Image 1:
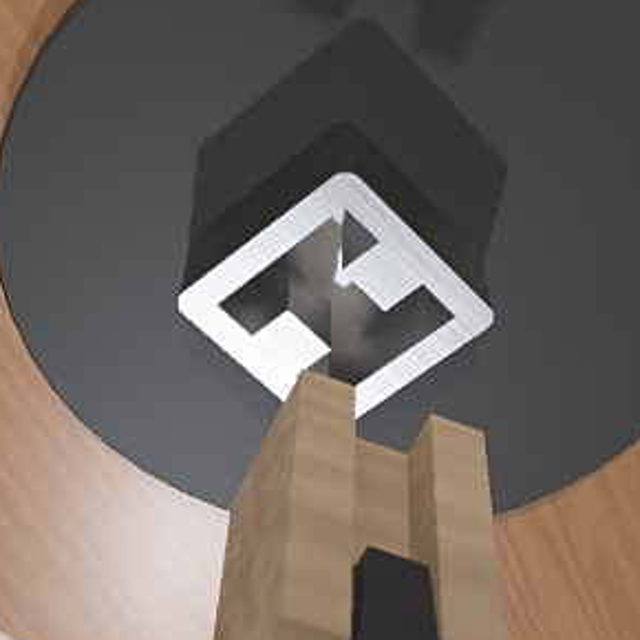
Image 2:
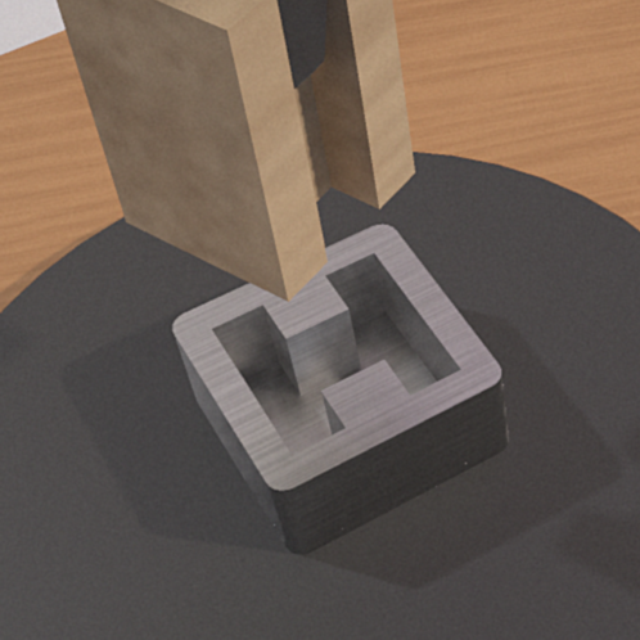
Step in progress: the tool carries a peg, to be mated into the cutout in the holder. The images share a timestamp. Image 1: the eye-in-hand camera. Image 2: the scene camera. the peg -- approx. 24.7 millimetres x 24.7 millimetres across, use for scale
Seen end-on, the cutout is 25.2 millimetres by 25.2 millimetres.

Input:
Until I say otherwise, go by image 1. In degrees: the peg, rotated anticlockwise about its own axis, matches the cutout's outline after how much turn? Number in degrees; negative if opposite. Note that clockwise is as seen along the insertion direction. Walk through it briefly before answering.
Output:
Across its tip, its midline runs from (264, 439) to (441, 499)
Matched to the cutout, that would run from (289, 412) to (416, 524)
So it's rolled about 26° anticlockwise
Answer: -26
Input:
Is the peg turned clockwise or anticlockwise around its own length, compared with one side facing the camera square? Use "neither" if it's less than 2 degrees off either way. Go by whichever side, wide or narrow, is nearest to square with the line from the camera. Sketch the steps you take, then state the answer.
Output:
Across its tip, its midline runs from (264, 439) to (441, 499)
Square to the camera, that would run from (258, 467) to (450, 472)
So it's rolled about 22° clockwise
Answer: clockwise
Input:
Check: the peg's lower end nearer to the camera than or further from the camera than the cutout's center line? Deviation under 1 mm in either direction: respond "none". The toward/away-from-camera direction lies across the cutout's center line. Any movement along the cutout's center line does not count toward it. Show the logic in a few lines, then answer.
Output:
Image 1: tip at (354, 469), cutout at (336, 310)
Image 2: tip at (272, 197), cutout at (335, 349)
Let g be the gap along the axis, d the offset away from image 1's camera, and s the offset to the right in image 1
s ≈ 2.2 mm
In image 1 it looks 20.4 mm out along the axis: 0.57 g + 0.82 d - 0.01 s = 20.4
In image 2 it looks -3.2 mm across the axis (right is positive): -0.92 d - 0.4 s = -3.2
Solving: g = 32.2 mm, d = 2.5 mm
Answer: further
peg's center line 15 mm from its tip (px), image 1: (352, 554)
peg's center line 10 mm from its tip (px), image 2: (259, 136)
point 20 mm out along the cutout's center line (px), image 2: (312, 251)
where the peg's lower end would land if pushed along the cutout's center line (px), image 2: (312, 359)
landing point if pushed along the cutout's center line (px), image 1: (351, 324)
